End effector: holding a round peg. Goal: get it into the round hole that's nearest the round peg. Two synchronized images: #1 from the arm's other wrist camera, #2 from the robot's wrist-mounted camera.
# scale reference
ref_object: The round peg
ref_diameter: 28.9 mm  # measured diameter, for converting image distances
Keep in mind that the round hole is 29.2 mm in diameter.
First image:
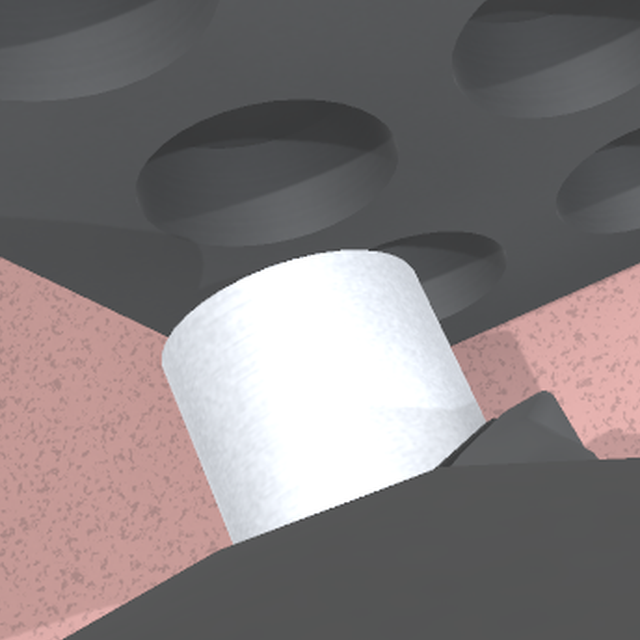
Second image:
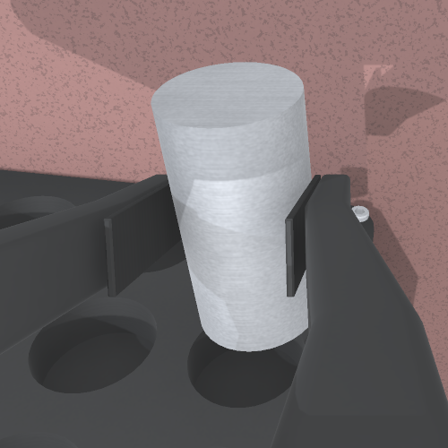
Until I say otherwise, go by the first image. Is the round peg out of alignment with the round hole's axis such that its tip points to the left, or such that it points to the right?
Left

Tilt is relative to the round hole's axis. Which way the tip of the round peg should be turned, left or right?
It should be turned to the right.

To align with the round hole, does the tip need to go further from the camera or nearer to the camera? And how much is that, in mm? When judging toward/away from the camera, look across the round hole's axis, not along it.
3.3 mm nearer

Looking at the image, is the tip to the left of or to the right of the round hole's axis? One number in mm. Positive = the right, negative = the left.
-2.3

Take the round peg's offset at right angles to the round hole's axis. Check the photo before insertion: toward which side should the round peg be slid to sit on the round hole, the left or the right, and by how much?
The right, 2.3 mm
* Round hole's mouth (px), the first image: (272, 178)
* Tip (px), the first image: (295, 325)
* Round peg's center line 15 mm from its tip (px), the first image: (345, 440)
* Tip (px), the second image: (261, 302)
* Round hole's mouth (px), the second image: (247, 355)
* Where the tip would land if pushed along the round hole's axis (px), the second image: (262, 348)
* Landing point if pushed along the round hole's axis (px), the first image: (257, 197)
